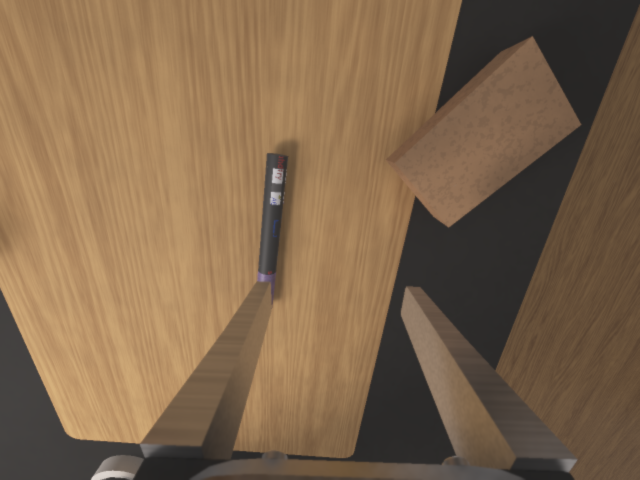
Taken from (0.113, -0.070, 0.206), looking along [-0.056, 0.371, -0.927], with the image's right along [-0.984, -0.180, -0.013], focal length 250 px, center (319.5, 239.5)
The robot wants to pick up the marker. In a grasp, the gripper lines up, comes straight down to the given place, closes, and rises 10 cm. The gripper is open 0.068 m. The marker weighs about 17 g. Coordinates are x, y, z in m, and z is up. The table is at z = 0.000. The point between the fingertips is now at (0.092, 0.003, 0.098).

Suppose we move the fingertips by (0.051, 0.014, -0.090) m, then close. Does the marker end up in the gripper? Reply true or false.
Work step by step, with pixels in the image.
Open fingertips: (230, 239) and (309, 241)
Their height above the table: 0.008 m
Way in: clear.
The fingers overlap it by 0.008 m from their tips.
Width at the pads: 0.017 m
Once gripped, the pads press on it head-on.
Weight: about 17 g
Center of mass: (269, 240), 0.000 m horizontally from the middle of where it's gripped
The pads can hold that.
Answer: true
